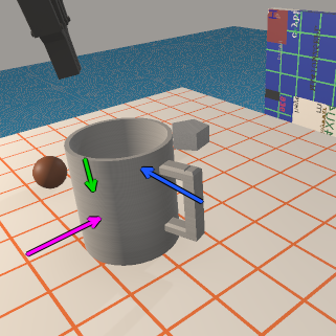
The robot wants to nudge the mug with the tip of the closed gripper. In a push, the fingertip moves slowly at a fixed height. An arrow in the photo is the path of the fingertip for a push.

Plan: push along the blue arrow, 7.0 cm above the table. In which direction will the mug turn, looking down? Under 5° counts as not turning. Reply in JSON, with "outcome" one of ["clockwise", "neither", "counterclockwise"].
{"outcome": "neither"}
